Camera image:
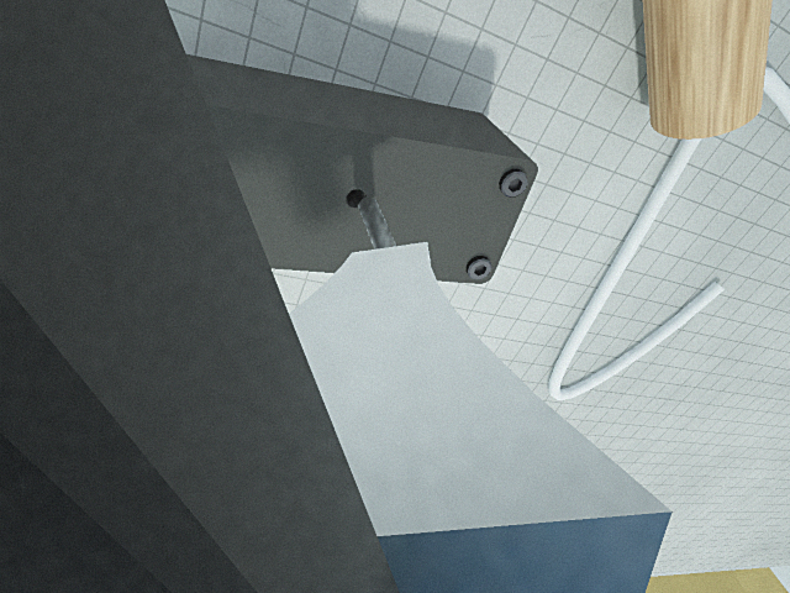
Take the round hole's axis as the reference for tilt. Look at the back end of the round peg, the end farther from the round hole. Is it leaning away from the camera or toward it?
Toward it
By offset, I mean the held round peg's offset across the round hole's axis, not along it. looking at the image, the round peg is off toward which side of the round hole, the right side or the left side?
the right side
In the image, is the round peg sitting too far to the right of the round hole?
Yes
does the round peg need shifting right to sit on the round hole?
no
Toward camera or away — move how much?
1.0 mm toward the camera.
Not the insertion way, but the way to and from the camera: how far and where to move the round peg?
1.0 mm closer to the camera
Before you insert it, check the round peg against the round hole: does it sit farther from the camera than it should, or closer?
Farther
